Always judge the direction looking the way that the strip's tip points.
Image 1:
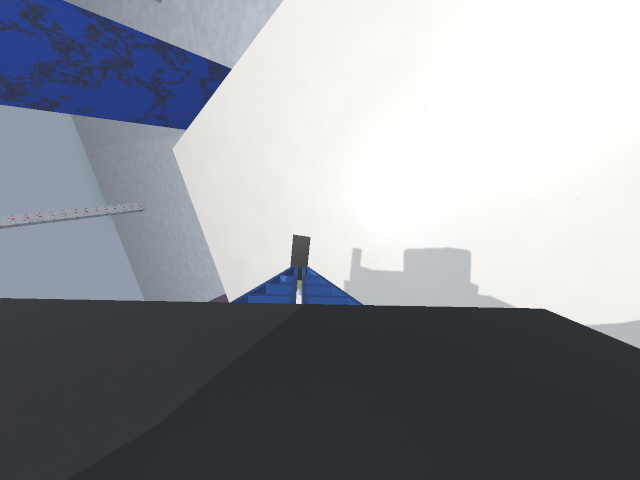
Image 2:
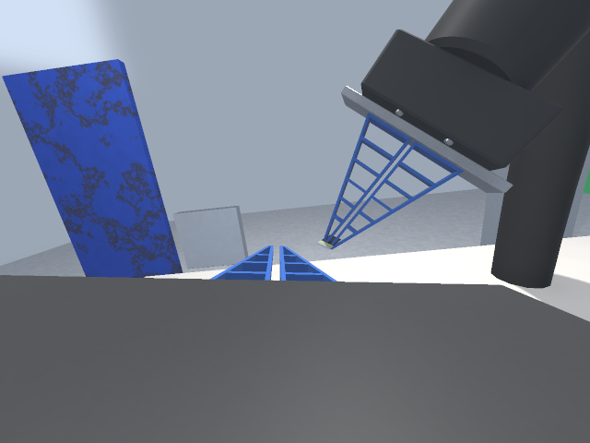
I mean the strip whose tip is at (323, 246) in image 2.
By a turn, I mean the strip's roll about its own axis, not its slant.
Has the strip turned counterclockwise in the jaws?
no

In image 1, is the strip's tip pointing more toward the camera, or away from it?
away

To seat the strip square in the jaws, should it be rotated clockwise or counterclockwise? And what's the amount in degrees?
counterclockwise, 17 degrees
